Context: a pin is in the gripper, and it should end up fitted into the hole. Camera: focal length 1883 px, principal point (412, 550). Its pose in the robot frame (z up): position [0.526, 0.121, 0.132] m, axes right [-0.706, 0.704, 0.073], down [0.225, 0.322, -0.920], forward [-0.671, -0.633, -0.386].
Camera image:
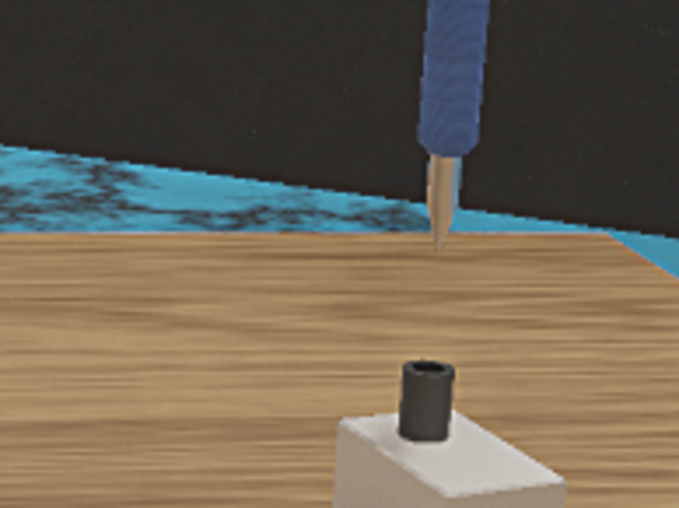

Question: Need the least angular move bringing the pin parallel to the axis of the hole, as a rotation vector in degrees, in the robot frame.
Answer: [0, 0, 0]

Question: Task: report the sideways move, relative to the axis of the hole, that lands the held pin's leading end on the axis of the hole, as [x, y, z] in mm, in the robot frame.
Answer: [0.1, 0.0, 0.0]

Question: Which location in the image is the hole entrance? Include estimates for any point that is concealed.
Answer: (428, 367)

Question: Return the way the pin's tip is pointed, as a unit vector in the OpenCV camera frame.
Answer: [-0.08, 0.92, 0.38]

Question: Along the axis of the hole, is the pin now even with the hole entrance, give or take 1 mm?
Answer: no

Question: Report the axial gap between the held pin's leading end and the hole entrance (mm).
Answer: 20.4

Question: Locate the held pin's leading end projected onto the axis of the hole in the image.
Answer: (438, 249)

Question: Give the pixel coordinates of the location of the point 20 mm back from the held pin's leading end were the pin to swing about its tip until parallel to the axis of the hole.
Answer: (448, 128)

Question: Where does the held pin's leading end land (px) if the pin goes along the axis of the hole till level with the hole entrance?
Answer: (429, 367)

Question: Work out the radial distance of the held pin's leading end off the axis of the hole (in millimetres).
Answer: 0.1
